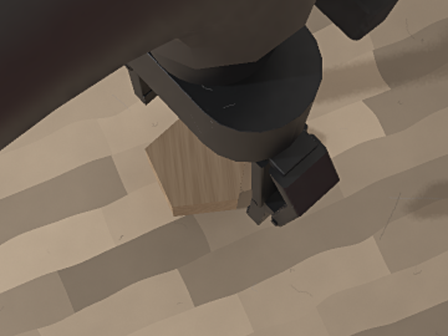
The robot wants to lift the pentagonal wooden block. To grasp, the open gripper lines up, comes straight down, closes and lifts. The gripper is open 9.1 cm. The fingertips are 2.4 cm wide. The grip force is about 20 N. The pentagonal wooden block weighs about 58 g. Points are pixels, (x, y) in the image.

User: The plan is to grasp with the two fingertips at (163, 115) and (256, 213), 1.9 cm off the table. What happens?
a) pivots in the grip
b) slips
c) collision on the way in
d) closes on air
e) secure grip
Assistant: e
